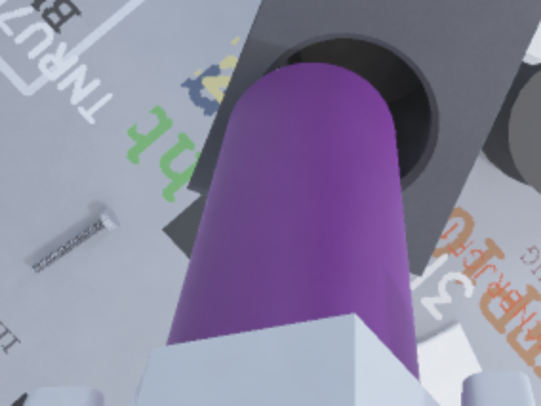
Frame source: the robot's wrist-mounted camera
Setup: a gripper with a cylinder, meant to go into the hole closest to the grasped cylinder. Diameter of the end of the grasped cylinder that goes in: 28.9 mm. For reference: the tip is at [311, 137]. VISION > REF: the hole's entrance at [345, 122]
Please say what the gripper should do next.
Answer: Tilt the cylinder's rear end 6 deg left, pivoting on its tip. Move the cylinder 4.8 mm right and 3.8 mm closer to the camera. Then slide it straight in.
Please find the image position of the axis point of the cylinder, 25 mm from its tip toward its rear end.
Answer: [305, 206]
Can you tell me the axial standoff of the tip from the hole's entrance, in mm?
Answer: 1.5
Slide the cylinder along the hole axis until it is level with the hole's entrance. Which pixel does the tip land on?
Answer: [312, 133]
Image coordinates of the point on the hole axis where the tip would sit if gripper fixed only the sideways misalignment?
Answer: [344, 125]
